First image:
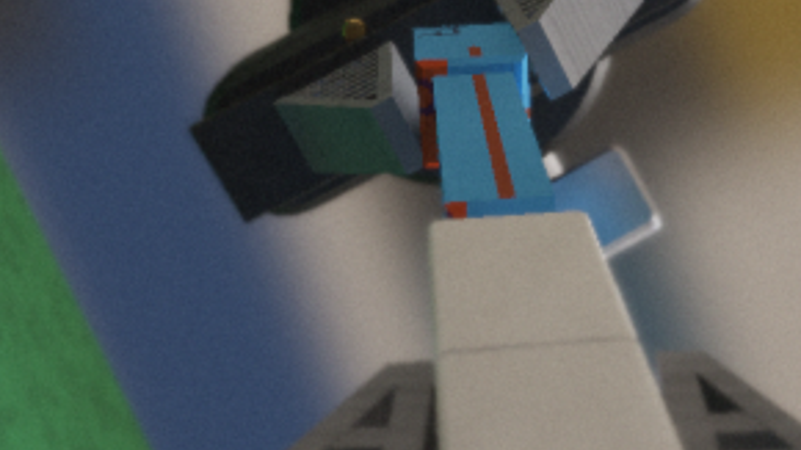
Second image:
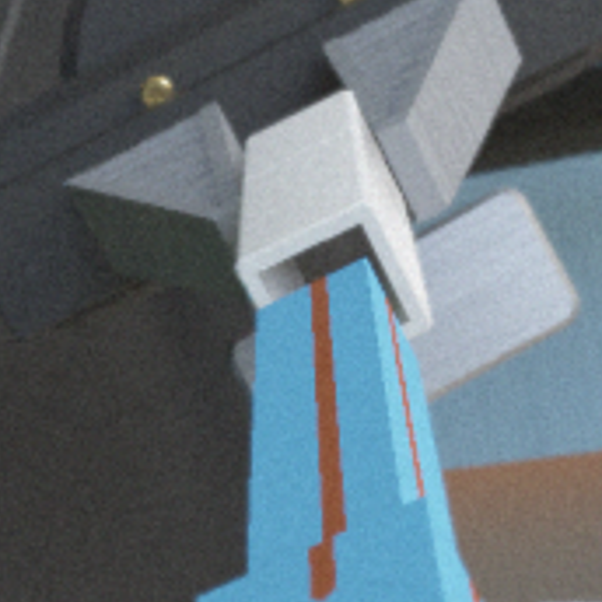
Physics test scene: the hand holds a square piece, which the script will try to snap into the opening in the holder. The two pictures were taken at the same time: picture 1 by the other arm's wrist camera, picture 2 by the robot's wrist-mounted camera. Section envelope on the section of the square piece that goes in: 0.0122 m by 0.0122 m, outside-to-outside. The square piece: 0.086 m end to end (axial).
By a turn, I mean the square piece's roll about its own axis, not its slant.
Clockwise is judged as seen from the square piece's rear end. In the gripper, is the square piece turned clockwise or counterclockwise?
Counterclockwise
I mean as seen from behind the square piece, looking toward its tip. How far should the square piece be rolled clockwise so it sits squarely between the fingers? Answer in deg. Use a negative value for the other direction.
24
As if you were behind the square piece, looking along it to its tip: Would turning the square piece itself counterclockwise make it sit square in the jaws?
No
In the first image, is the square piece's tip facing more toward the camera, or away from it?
Toward
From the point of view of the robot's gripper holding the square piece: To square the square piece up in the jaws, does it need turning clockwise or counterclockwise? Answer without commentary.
Clockwise
